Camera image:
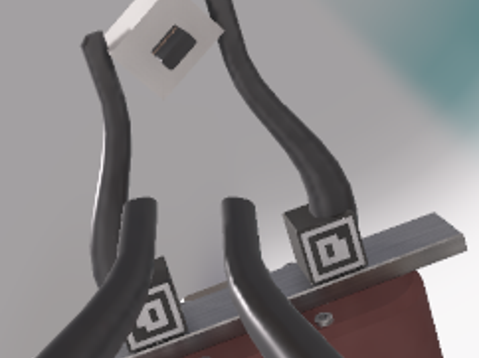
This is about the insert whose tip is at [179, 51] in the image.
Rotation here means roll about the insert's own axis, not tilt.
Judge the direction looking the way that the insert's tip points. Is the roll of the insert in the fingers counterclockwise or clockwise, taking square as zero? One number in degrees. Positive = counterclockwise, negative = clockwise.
-30.5
